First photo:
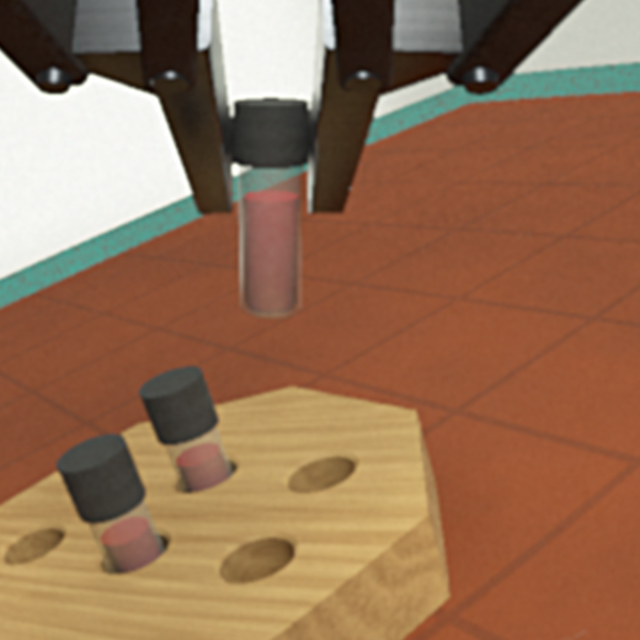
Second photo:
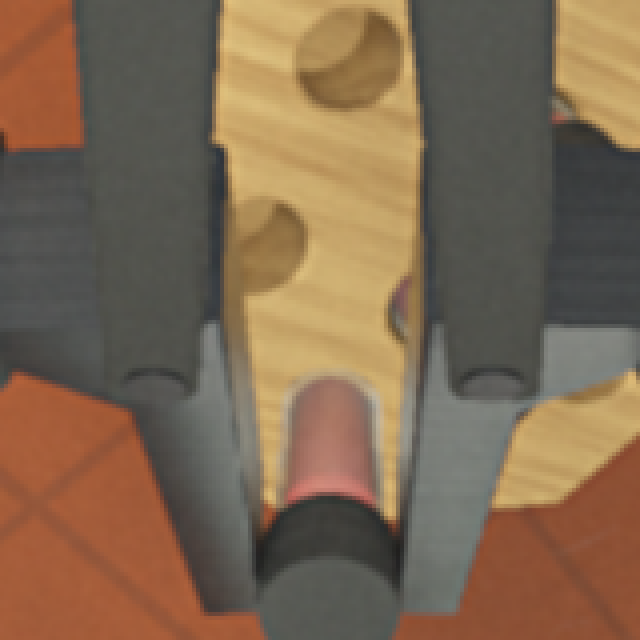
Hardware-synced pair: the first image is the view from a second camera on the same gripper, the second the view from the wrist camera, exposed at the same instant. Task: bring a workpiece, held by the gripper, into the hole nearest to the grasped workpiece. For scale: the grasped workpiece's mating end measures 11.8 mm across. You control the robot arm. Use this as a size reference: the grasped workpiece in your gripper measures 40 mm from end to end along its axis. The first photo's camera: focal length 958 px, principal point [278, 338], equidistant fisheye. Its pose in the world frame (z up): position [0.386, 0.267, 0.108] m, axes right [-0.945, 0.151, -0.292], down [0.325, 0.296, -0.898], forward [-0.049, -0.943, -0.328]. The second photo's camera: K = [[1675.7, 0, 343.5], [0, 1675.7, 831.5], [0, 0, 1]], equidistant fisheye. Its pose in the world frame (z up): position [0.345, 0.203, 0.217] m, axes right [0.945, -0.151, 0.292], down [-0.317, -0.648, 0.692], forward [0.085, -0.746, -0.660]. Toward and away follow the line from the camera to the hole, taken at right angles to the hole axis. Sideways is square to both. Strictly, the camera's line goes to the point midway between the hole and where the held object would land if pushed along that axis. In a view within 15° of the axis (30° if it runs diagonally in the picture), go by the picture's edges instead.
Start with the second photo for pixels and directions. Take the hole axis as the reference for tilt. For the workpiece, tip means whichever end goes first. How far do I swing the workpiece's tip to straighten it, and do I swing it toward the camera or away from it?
8°, toward the camera
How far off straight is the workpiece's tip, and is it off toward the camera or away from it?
8°, away from the camera
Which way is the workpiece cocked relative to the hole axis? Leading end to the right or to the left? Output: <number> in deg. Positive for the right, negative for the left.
15
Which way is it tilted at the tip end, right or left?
right
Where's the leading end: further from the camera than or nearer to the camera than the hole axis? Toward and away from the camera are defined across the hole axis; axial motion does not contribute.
Further
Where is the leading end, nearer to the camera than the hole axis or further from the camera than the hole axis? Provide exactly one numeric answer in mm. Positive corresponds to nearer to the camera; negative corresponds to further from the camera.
-3.9
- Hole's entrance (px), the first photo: [320, 471]
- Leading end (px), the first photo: [271, 309]
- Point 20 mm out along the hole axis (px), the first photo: [292, 384]
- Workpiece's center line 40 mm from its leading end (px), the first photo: [270, 102]
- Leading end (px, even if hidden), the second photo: [331, 405]
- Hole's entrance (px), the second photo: [258, 250]
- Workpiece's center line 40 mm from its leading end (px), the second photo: [329, 612]
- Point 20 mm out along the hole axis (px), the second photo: [299, 318]
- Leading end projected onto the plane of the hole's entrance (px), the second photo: [258, 279]
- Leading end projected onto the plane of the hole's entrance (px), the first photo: [320, 461]
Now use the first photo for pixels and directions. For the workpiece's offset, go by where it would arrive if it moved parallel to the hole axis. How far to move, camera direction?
4.4 mm toward the camera.
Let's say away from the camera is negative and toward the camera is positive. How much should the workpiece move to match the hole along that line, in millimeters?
+4.4 mm
